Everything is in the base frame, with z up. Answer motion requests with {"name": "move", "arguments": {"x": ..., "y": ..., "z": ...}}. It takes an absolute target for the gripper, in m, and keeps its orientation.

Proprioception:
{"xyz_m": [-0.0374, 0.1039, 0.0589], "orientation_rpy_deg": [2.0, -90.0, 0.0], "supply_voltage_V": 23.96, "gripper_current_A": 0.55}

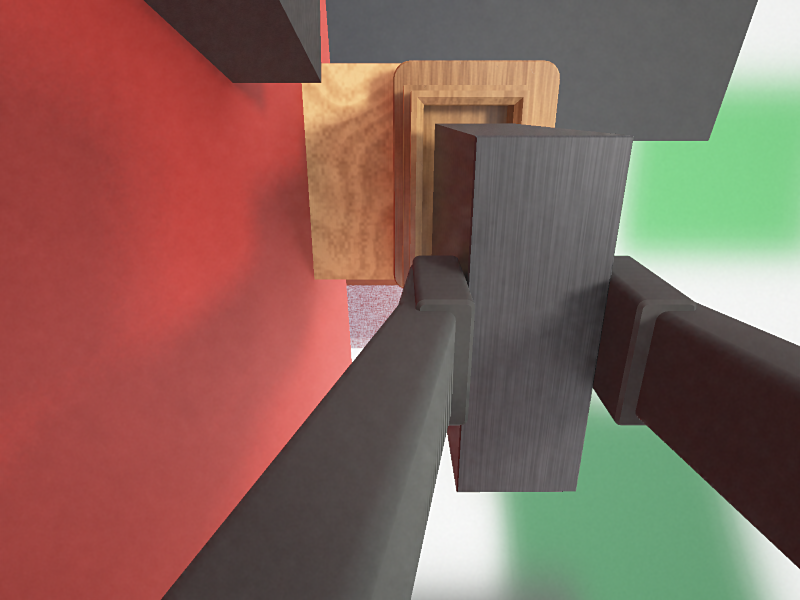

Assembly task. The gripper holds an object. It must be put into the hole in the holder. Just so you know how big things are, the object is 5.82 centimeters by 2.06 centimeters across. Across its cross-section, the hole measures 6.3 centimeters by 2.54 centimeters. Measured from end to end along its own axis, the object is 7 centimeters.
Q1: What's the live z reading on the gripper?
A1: 0.0589
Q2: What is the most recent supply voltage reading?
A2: 23.96 V
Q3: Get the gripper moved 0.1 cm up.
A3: {"name": "move", "arguments": {"x": -0.0374, "y": 0.1039, "z": 0.0599}}
